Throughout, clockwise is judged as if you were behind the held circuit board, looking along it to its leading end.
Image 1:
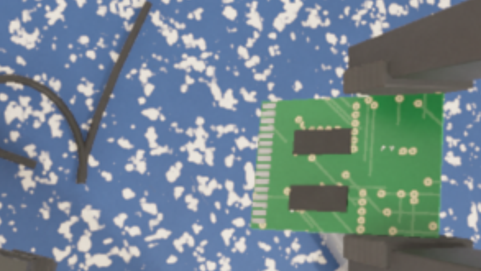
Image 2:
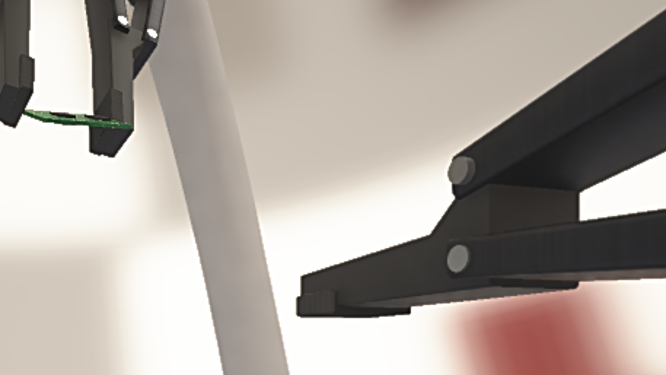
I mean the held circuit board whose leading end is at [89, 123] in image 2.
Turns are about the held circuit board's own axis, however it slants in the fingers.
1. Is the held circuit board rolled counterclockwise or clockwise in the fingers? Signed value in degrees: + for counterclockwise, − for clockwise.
-13.4
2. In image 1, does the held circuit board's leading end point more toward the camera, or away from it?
Away
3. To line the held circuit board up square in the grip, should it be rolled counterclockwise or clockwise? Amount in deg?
Counterclockwise, 13.4°
